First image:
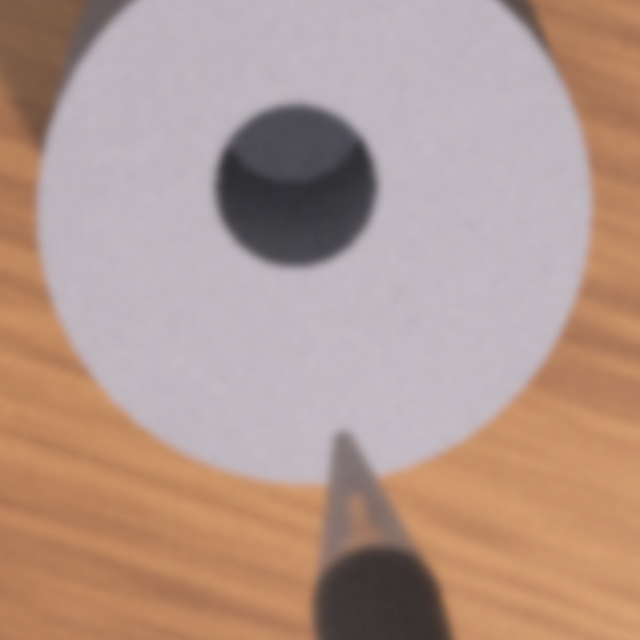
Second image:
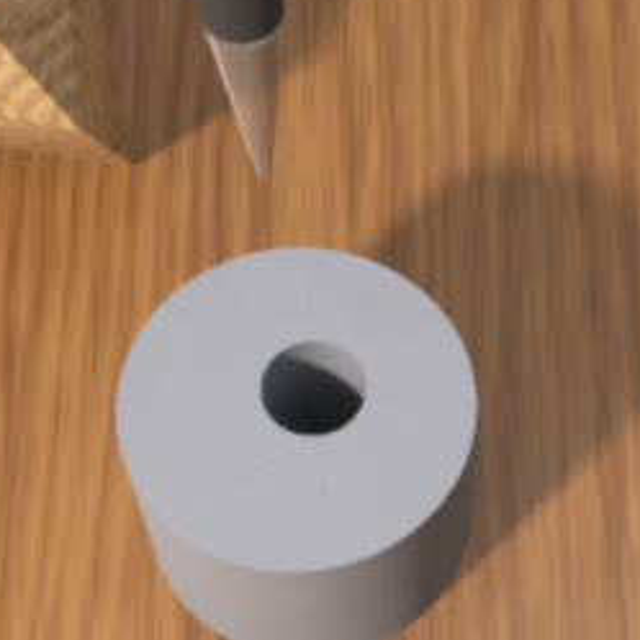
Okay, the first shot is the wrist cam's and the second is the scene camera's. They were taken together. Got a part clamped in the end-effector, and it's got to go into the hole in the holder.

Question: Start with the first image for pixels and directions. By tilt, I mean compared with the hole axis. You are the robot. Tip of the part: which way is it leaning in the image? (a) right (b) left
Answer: b
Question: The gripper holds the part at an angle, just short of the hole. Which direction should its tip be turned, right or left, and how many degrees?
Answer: Right, 2 degrees
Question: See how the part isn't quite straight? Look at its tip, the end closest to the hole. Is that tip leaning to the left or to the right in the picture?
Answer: Left
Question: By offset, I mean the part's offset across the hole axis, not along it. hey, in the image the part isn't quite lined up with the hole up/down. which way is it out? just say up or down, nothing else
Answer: down
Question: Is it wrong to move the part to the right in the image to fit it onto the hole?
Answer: Yes
